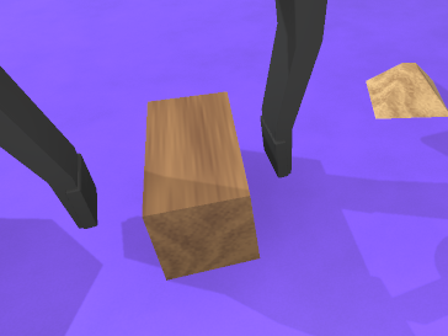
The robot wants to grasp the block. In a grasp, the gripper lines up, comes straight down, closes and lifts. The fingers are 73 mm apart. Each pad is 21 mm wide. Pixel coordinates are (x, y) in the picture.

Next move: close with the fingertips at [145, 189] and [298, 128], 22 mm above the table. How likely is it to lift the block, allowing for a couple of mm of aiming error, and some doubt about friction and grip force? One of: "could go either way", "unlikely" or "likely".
could go either way
